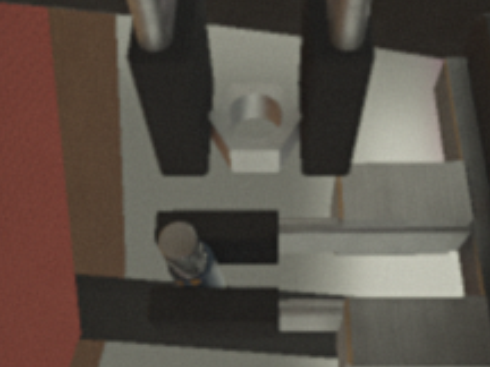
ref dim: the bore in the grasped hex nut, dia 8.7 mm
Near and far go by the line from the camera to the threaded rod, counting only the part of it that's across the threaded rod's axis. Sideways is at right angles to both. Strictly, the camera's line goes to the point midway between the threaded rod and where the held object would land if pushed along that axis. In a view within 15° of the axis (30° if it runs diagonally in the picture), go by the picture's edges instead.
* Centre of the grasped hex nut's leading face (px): (255, 139)
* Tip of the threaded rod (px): (177, 240)
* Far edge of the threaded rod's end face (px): (171, 223)
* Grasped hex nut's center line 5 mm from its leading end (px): (255, 122)
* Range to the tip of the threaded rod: 12.8 cm
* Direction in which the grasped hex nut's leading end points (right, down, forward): [0.02, 0.53, 0.85]
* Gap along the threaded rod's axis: 26.5 mm
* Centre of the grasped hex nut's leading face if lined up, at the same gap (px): (145, 185)
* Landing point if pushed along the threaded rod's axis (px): (267, 201)
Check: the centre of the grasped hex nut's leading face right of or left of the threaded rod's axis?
Right
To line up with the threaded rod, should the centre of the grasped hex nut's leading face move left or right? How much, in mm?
Left, 19.6 mm
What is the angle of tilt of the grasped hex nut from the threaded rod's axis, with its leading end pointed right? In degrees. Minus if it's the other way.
-5.2
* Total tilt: 5.9 degrees
